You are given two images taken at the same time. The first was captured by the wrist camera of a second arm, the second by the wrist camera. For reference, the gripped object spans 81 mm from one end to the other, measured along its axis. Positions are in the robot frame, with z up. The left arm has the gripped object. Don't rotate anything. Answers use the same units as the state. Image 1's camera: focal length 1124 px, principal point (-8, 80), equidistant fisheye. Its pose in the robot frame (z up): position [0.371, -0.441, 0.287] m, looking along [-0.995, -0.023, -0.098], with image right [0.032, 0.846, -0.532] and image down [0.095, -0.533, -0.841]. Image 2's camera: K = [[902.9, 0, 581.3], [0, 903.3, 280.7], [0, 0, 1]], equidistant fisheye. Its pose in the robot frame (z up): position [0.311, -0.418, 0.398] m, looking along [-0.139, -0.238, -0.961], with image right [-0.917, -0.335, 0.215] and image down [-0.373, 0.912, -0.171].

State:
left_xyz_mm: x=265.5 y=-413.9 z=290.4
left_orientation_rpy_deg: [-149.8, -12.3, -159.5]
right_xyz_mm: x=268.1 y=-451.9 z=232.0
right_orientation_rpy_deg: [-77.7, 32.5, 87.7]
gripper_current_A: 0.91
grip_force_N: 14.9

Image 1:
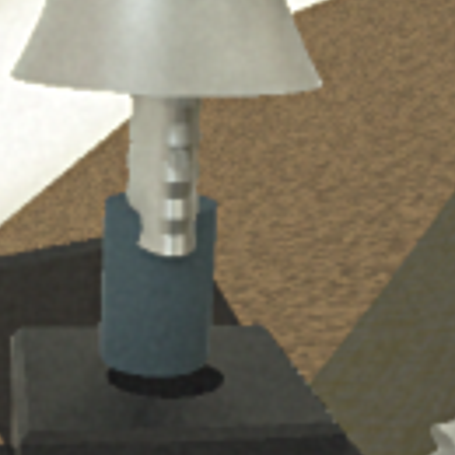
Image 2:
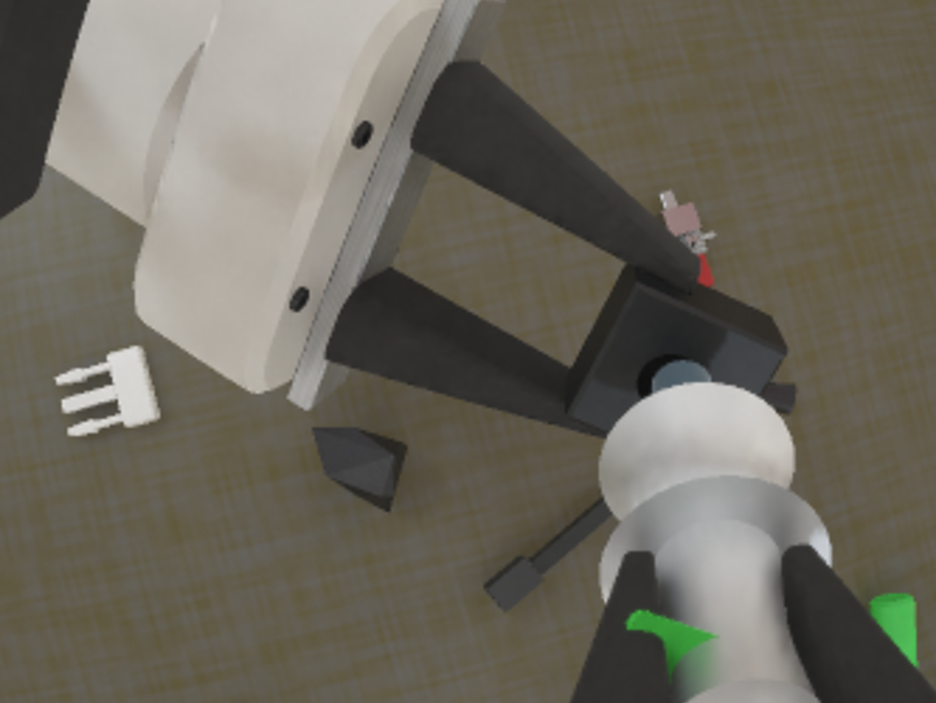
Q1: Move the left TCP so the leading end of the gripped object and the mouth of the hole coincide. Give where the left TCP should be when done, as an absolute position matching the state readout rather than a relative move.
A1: x=267.4 y=-413.9 z=288.8
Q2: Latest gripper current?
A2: 0.91 A
